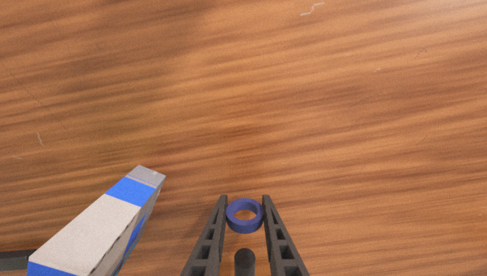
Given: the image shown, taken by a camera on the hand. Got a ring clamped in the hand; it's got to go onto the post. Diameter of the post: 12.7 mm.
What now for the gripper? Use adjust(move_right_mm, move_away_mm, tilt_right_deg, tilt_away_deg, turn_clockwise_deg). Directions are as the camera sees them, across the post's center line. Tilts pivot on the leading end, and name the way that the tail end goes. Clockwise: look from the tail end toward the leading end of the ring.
adjust(0.0, 0.1, 0, 0, 0)
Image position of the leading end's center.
(244, 218)
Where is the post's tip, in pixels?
(244, 257)
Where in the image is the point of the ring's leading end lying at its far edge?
(244, 205)
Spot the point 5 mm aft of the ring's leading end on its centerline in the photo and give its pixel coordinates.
(244, 211)
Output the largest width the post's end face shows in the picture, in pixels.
21
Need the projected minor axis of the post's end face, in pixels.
21
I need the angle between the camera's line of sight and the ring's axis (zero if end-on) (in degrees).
46
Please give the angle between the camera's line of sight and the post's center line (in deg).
37
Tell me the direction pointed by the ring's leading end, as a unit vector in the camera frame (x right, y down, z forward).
[0.00, 0.95, 0.32]
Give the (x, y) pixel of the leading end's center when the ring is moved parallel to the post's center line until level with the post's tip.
(244, 258)
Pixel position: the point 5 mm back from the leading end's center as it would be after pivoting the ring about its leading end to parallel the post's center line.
(244, 211)
